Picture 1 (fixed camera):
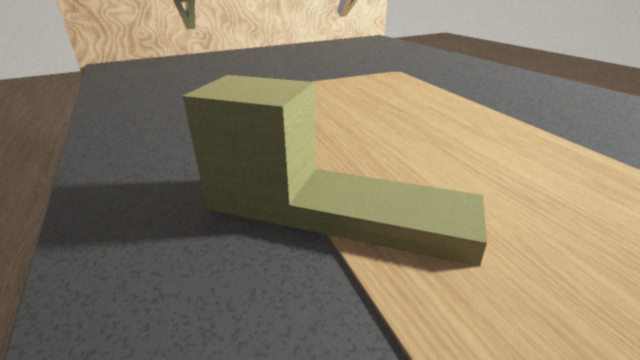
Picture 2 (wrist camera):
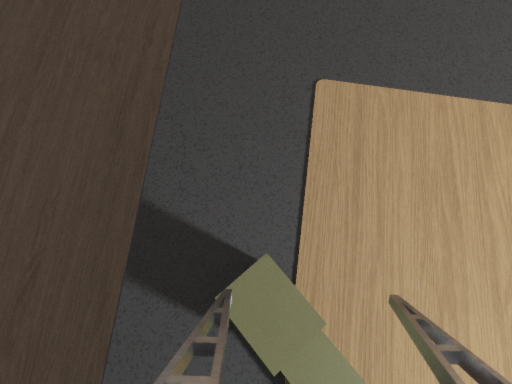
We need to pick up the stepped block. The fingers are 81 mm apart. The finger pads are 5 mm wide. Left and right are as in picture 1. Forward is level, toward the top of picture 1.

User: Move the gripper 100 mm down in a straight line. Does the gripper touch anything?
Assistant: Yes
